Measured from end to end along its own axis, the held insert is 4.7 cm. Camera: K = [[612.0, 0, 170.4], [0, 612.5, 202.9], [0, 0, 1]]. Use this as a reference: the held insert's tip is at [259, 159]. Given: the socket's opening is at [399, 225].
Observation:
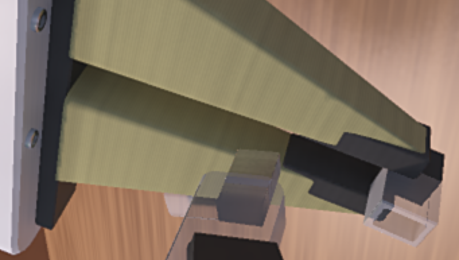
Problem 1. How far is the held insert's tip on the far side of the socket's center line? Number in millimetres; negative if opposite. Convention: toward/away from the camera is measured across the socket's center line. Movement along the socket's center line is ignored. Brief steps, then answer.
Leading end at [259, 159], socket at [399, 225]
Gap along the axis ≈ 7.8 mm
Pushed straight in, it lands at [269, 136]
Its miss has a component of 55.2 px closer to the camera
Scale that way ≈ 3.5 px/mm
Offset = 55.2 / 3.5 = 15.8 mm
So: -15.8
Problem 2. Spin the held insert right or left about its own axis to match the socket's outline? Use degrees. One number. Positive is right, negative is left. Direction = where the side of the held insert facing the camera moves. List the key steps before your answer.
Across its leading end, its midline runs from [239, 157] to [279, 161]
Matched to the socket, that would run from [240, 151] to [278, 167]
So it's rolled about 23° left
So: 23
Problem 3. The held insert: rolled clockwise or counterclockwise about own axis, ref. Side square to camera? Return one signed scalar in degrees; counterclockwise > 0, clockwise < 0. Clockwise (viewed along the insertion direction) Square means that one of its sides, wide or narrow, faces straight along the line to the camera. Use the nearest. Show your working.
Across its leading end, its midline runs from [239, 157] to [279, 161]
Square to the camera, that would run from [240, 152] to [278, 166]
So it's rolled about 19° counterclockwise
So: 19
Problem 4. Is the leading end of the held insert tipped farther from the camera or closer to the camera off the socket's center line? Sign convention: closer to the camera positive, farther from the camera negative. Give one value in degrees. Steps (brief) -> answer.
If it were straight, the held insert would be seen about 42° from end-on
It's seen about 43° from end-on
Its tail end leans 43 - 42 = 1° farther from the camera, so its leading end points closer to the camera
So: 1
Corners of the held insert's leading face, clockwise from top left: [238, 148], [279, 152], [280, 170], [240, 166]
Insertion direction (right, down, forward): [0.35, -0.67, 0.65]
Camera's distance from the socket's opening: 14.2 cm
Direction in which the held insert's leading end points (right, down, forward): [0.33, -0.69, 0.64]
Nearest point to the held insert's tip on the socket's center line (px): [395, 251]
